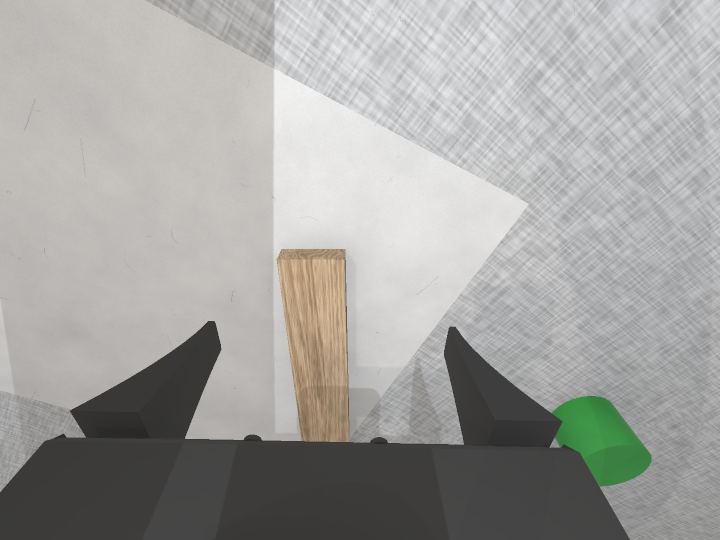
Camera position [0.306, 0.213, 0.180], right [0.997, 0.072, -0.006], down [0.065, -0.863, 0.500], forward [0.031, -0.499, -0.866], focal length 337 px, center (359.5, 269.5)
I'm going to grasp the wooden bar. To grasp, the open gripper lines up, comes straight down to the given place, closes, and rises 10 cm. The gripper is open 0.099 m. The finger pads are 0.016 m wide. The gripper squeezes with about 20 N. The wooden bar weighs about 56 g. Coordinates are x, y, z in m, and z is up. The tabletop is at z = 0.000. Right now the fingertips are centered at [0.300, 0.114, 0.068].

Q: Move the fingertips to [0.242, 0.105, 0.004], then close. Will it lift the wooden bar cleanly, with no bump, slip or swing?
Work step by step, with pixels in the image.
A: Open fingertips: [161, 269] and [325, 273]
Their height above the table: 0.004 m
Way in: a finger hits the wooden bar at [323, 271].
Answer: No

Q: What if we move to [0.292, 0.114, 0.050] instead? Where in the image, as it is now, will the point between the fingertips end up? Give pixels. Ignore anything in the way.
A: [318, 311]
